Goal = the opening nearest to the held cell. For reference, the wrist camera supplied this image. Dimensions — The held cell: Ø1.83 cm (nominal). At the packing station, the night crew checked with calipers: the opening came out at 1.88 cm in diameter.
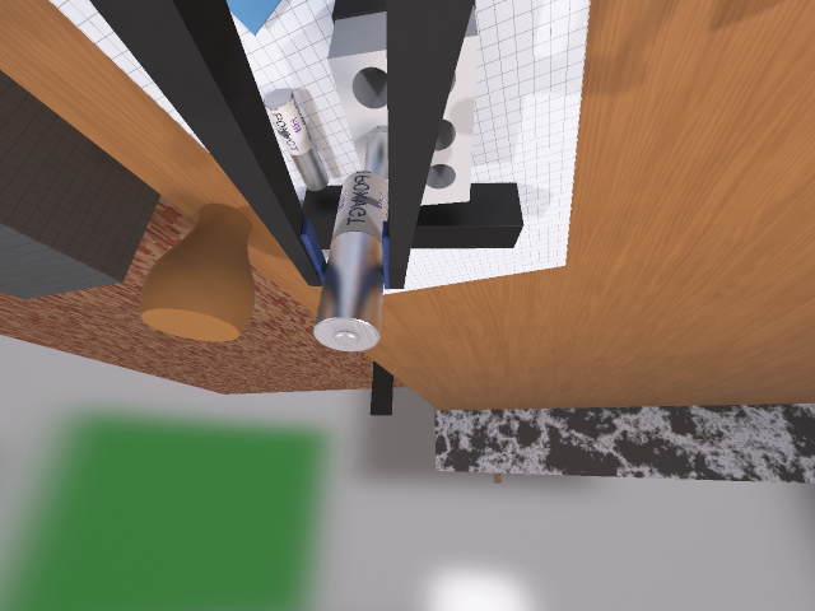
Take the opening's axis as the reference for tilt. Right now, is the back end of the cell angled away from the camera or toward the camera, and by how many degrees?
Toward the camera, 10 degrees
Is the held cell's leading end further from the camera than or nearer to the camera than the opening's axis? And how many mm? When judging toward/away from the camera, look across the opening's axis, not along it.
Further, 3.3 mm
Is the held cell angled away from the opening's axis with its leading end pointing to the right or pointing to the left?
Right
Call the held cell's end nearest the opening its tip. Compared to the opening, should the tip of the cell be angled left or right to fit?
Left.
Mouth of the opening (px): [373, 89]
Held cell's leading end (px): [366, 191]
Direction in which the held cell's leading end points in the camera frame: [0.03, -0.81, 0.58]
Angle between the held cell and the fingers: 75°
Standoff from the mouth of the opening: 58.3 mm
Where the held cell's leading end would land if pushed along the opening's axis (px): [374, 96]
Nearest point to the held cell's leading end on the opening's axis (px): [363, 184]
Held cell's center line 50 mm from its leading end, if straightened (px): [355, 308]
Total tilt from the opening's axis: 10°
